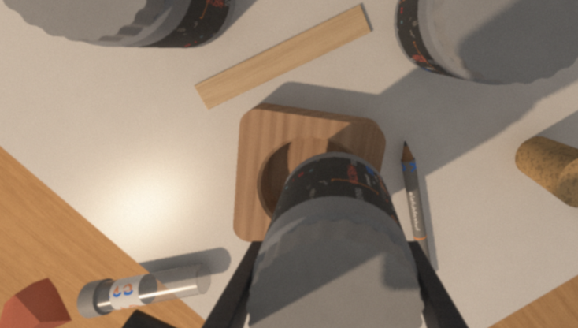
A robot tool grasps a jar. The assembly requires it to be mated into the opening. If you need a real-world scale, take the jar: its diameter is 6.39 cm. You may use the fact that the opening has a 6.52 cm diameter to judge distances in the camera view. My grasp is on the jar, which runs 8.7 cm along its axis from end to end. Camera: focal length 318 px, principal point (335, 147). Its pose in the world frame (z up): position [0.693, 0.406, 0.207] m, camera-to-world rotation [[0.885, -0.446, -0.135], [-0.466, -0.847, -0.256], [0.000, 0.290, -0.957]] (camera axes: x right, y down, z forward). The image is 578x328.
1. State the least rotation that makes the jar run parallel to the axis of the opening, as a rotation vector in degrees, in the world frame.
[0, 0, 0]
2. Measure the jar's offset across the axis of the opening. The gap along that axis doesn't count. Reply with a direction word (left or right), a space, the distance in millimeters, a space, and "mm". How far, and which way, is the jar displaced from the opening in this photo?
right 14.9 mm
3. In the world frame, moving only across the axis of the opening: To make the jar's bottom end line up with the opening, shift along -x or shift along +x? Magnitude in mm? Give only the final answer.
-x, 11.0 mm
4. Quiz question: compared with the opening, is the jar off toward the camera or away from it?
Away from it
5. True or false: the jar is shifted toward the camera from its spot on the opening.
False
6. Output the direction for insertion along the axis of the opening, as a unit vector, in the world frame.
[0.00, 0.00, -1.00]
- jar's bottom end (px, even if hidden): (335, 201)
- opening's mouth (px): (311, 188)
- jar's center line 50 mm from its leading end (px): (335, 250)
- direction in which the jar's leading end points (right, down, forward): [0.00, -0.29, 0.96]
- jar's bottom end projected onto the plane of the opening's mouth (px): (335, 194)
